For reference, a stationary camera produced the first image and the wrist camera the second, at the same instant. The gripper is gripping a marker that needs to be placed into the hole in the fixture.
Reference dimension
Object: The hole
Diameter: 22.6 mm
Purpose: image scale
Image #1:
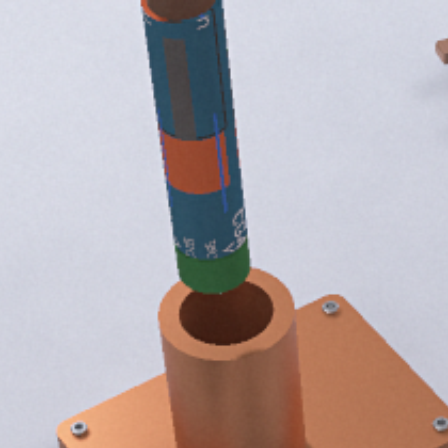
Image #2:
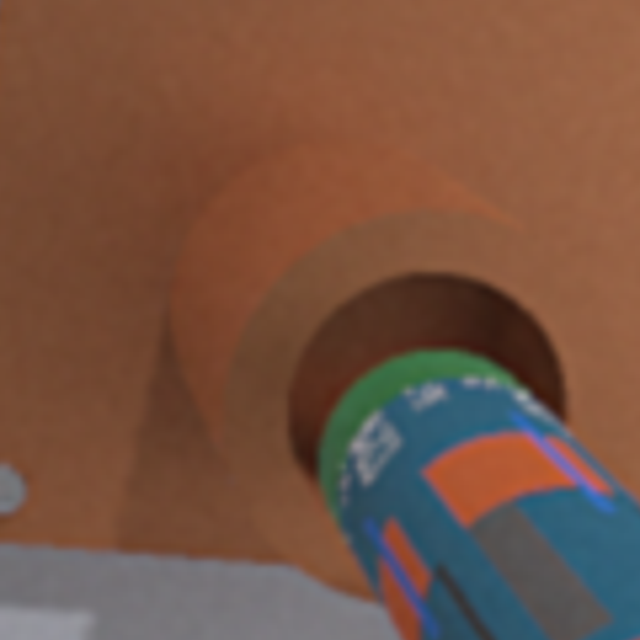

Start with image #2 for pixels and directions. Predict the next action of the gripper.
Move the marker 2.4 mm right. Then guide it straight in.
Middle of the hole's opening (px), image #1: (226, 311)
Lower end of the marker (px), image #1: (214, 271)
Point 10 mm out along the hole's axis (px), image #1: (222, 280)
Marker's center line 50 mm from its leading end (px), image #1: (193, 99)
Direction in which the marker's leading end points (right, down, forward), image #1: [0.05, 0.63, 0.78]
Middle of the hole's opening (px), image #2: (429, 411)
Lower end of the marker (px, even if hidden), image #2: (431, 460)
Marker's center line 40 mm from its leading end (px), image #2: (540, 600)
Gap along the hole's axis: 14.9 mm
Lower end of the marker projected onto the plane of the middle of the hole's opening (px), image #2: (399, 419)
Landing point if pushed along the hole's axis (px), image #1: (220, 317)
